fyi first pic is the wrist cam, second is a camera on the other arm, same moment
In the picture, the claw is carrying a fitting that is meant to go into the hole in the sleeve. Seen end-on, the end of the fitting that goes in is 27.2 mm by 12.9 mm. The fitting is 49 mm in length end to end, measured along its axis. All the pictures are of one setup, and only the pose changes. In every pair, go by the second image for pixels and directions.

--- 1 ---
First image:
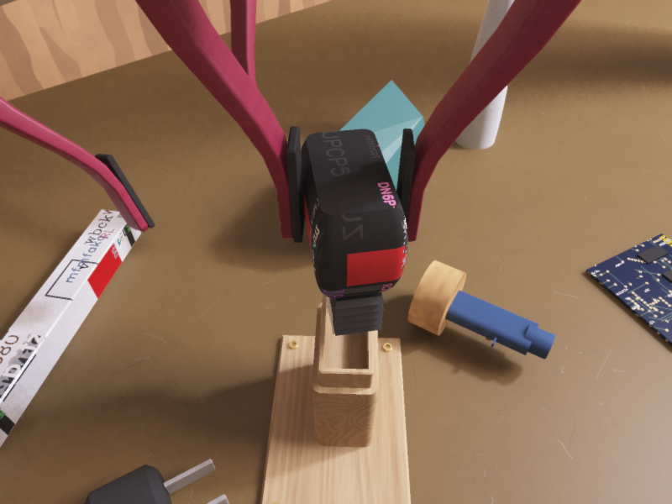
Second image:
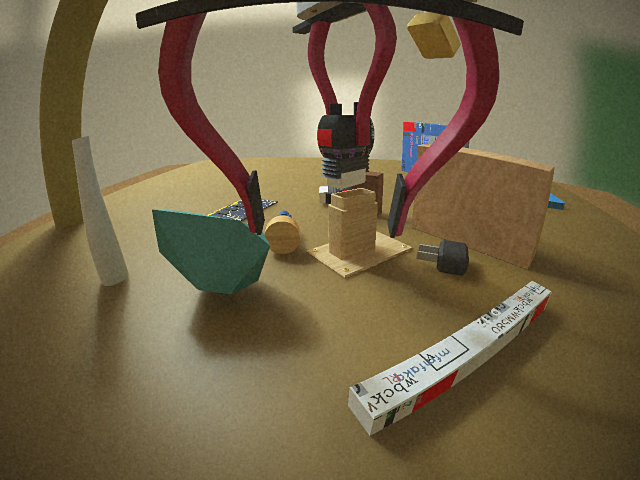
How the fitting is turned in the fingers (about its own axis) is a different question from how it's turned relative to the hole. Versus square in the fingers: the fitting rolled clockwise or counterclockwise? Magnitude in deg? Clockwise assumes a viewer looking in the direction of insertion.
Counterclockwise, 11°

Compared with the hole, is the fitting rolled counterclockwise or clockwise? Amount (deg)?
Counterclockwise, 11°

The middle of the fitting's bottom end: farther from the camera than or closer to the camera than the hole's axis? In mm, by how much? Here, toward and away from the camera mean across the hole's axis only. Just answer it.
Closer, 4.4 mm

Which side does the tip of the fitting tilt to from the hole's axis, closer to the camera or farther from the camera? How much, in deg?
0°

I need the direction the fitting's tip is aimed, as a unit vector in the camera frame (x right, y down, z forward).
[0.02, 0.91, 0.41]

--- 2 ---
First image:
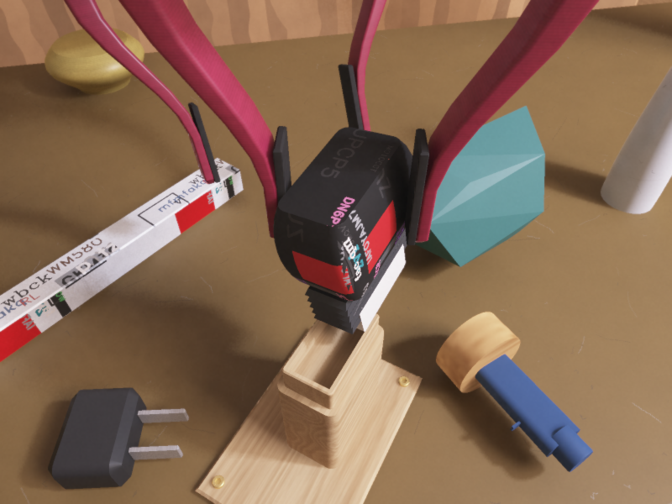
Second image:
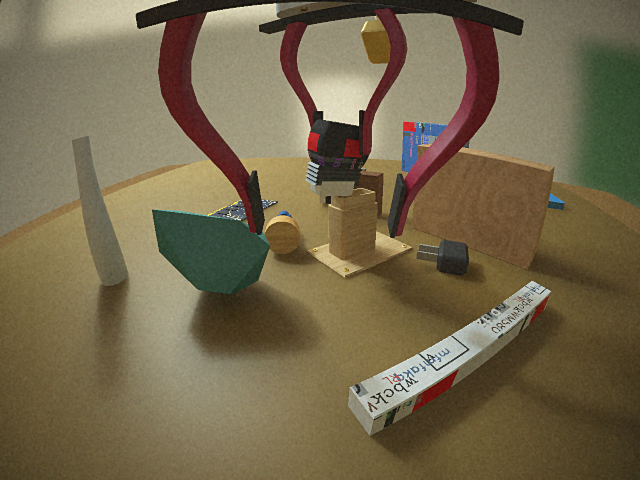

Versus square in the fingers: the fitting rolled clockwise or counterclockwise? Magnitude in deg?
Clockwise, 29°

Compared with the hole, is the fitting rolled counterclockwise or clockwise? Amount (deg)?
Clockwise, 2°

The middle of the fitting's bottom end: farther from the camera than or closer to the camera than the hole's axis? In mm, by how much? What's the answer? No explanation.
Closer, 11.1 mm

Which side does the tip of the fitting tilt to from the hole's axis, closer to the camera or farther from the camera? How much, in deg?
0°

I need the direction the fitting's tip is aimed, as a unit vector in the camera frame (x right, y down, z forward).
[-0.16, 0.89, 0.43]
